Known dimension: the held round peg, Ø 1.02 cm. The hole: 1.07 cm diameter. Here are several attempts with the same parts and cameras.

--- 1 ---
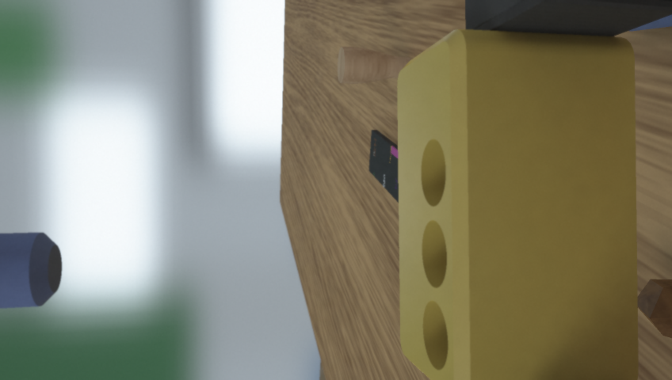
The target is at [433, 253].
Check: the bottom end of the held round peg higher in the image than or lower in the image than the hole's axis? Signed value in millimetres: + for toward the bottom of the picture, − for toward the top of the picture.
0.1
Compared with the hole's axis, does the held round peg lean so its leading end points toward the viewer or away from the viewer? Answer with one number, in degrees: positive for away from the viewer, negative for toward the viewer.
0
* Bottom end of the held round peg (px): [55, 268]
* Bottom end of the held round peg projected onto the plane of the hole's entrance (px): [433, 254]
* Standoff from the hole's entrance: 55.7 mm

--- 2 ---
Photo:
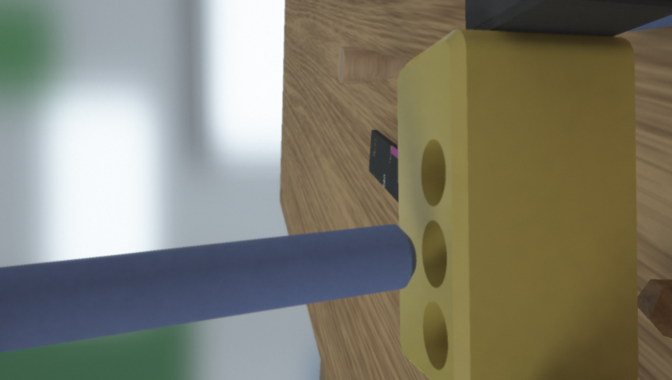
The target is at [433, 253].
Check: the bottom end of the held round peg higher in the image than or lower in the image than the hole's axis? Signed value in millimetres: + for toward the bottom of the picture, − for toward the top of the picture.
0.0
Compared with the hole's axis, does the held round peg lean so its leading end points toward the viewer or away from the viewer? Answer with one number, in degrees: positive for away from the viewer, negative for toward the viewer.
9
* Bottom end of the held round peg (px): [405, 255]
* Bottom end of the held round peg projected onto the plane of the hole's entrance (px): [433, 254]
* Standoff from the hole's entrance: 4.6 mm

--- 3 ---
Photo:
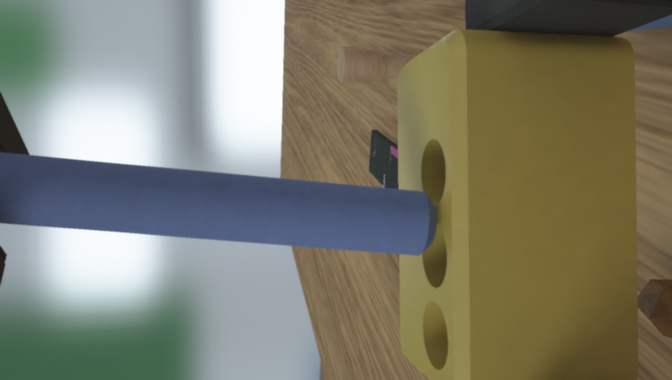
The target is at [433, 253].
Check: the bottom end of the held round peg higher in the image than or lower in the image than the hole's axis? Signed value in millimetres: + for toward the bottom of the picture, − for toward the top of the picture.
-4.7
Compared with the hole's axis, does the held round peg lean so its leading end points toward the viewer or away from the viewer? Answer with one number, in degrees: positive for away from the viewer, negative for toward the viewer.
-4
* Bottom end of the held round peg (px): [430, 224]
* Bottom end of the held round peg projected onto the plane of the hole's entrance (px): [433, 224]
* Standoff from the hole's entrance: 0.6 mm

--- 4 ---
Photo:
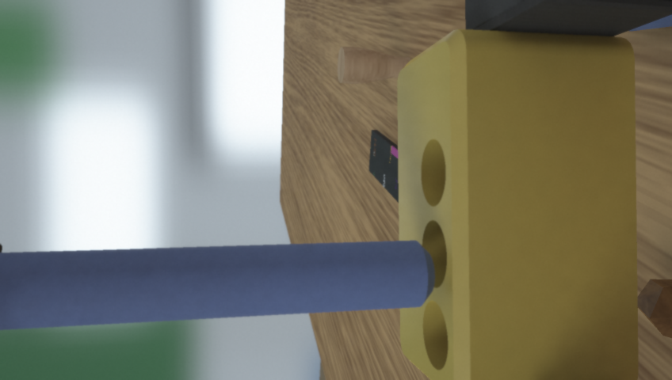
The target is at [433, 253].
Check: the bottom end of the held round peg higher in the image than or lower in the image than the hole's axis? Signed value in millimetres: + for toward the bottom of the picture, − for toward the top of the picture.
2.9
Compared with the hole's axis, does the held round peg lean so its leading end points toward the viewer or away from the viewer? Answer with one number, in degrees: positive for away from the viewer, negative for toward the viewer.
0
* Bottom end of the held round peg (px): [426, 273]
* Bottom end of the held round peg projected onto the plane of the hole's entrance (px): [439, 272]
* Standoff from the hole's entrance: 2.0 mm

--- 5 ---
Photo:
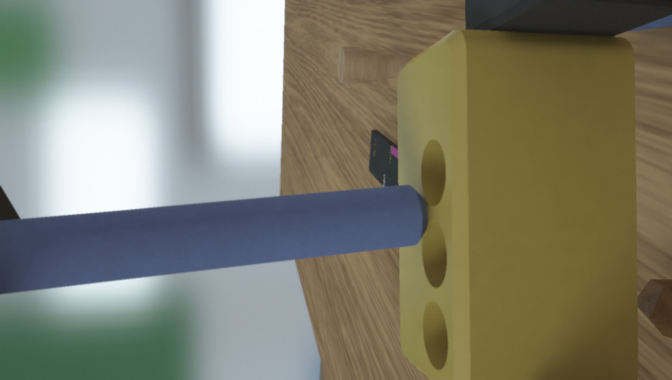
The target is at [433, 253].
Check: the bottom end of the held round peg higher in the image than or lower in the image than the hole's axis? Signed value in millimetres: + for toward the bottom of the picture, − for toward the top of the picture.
-6.5
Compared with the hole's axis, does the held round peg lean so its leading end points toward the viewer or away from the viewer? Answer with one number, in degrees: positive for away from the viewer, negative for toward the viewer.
3
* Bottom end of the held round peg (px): [419, 214]
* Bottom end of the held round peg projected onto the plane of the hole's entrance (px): [422, 214]
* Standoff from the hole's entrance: 0.5 mm

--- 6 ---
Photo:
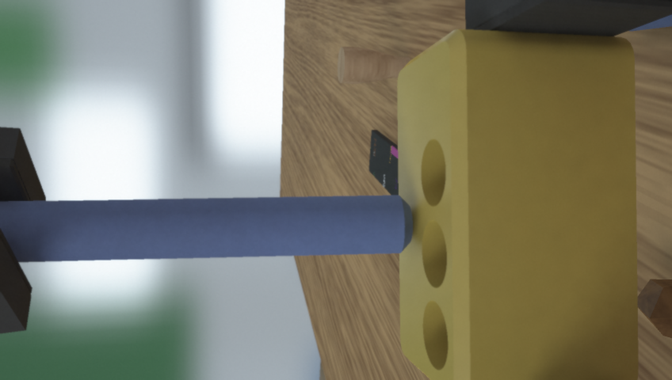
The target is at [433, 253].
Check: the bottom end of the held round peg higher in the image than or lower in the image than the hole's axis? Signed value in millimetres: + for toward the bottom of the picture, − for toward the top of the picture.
-5.1
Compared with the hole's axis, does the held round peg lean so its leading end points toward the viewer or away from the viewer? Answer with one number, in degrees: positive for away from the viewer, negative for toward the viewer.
-7
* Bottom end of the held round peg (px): [408, 223]
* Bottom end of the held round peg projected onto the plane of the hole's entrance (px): [413, 223]
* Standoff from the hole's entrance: 0.8 mm

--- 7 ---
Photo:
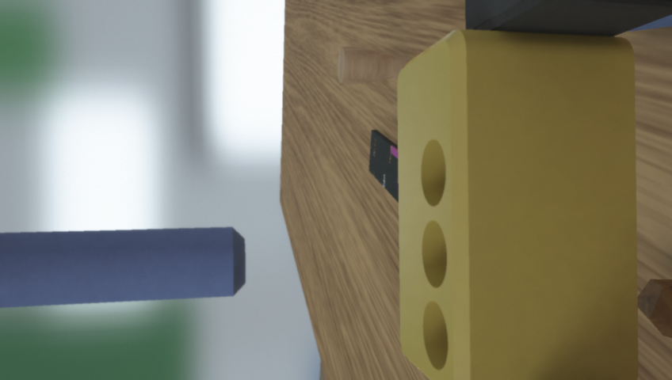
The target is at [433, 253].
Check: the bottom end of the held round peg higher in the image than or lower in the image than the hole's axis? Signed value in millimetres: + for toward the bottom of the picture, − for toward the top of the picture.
0.0
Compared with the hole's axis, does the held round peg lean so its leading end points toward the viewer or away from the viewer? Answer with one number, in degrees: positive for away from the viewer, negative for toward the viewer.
0
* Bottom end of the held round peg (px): [244, 260]
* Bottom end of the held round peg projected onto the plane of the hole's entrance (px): [433, 253]
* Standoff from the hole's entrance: 29.7 mm

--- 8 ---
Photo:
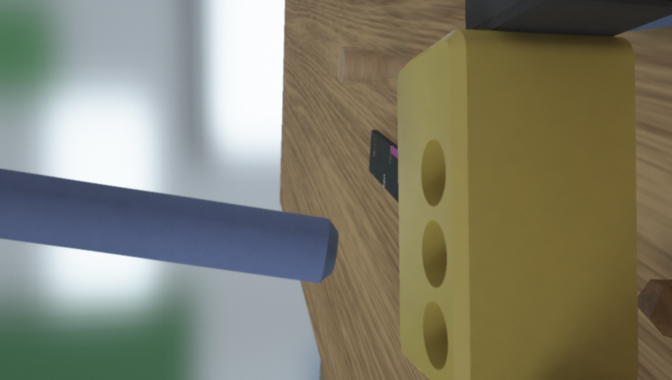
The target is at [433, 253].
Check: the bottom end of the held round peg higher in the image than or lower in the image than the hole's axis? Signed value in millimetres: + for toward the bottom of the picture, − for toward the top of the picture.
-0.8
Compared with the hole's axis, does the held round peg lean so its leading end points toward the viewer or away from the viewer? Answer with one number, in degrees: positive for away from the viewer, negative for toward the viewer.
-4
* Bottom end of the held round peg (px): [334, 252]
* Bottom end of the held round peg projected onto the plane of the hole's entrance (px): [429, 248]
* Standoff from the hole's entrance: 15.7 mm
